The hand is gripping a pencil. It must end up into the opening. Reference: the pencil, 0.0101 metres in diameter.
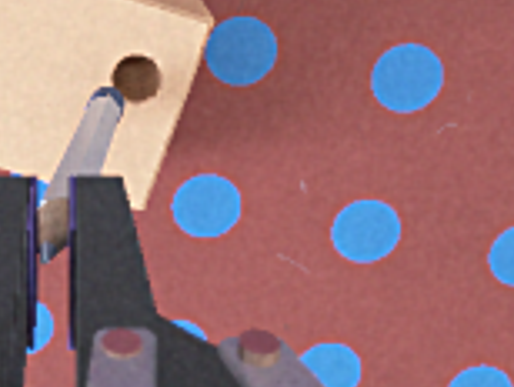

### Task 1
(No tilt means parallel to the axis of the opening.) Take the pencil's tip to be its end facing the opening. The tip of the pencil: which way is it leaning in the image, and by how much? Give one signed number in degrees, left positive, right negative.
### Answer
-6.8°
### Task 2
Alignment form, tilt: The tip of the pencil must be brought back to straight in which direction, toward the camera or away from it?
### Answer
The tip must be brought back 7.0° toward the camera.
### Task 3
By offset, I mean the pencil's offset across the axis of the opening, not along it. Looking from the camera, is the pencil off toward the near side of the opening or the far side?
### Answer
Far side
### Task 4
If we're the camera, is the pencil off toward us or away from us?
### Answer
away from us
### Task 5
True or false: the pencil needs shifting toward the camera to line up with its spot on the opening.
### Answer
True
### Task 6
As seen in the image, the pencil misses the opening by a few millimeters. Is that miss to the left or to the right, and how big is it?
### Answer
To the left, 9.4 mm
